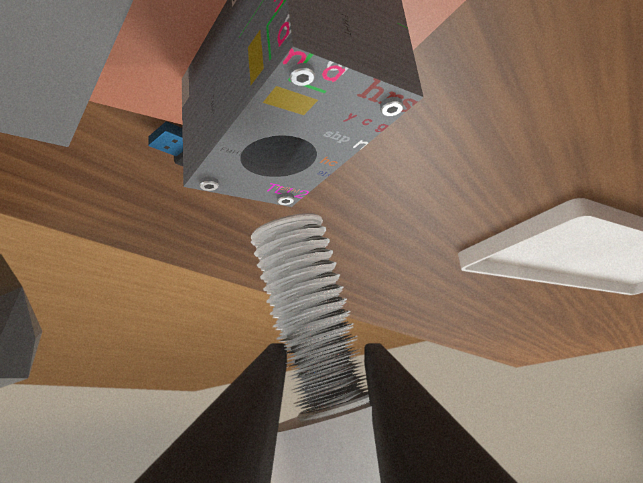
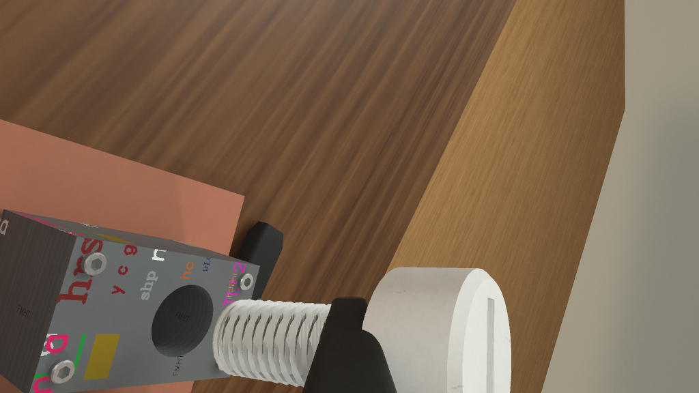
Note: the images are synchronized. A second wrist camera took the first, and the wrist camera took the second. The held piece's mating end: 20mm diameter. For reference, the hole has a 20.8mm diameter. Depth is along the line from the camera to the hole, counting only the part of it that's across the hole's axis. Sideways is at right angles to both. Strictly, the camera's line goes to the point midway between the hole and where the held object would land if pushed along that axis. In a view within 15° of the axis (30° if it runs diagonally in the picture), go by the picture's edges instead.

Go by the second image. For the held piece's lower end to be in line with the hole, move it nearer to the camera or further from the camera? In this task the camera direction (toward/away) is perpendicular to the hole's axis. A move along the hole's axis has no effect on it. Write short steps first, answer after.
The second image: tip at (237, 336), hole at (184, 320)
The first image: tip at (286, 226), hole at (278, 157)
Let g be the gap along the axis, d the offset away from the second image's camera, and s the offset downward in the second image
s ≈ -1.9 mm
In the second image it looks 14.3 mm out along the axis: 0.68 g + 0.73 d + 0.01 s = 14.3
In the first image it looks 0.2 mm across the axis (right is positive): -0.75 d - 0.66 s = 0.2
Solving: g = 19.5 mm, d = 1.4 mm
=> Nearer

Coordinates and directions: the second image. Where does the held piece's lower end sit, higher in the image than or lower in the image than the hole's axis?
Higher

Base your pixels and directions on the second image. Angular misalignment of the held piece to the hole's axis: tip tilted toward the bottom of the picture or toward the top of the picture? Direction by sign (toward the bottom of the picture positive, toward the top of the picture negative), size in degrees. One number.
12
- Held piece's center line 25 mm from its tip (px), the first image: (312, 319)
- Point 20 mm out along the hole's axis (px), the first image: (285, 224)
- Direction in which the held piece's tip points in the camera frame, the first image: [-0.27, -0.94, 0.22]
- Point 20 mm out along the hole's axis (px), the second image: (232, 342)
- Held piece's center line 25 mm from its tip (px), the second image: (315, 345)
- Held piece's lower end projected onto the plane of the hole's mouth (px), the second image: (190, 315)
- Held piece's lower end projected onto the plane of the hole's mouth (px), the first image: (280, 162)

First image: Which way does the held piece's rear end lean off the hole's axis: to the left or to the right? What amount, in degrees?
10° right

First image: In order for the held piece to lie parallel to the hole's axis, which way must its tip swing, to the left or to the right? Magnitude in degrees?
10° right

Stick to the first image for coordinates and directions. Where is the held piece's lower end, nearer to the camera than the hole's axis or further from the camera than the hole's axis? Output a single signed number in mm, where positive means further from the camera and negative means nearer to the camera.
2.4
